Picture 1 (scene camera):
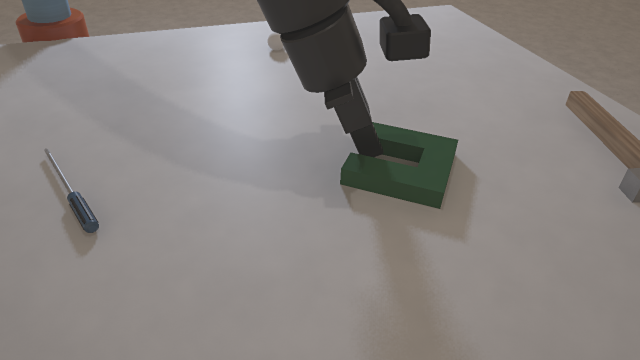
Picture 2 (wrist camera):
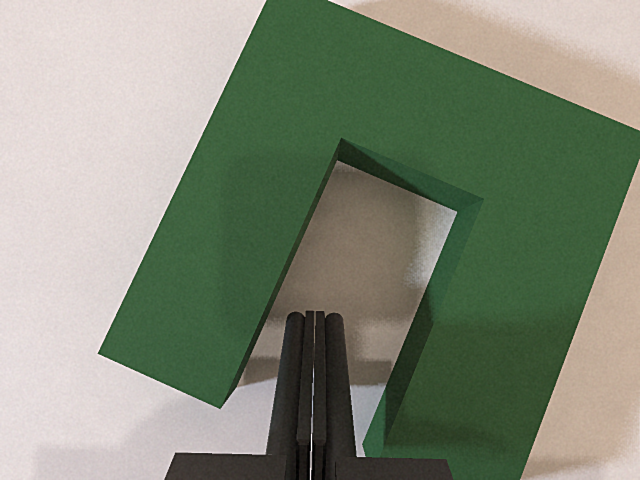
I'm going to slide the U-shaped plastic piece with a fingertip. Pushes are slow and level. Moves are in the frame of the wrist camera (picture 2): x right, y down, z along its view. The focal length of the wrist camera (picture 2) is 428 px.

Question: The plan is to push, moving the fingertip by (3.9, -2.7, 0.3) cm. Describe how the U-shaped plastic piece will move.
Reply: It slides, and turns counterclockwise by about 20° (seen from above).

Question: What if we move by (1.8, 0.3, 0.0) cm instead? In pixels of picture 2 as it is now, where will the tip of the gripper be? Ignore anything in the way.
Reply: (392, 365)

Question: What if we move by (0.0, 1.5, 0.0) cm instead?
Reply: (312, 416)

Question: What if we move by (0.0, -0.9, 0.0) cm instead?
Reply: (314, 315)
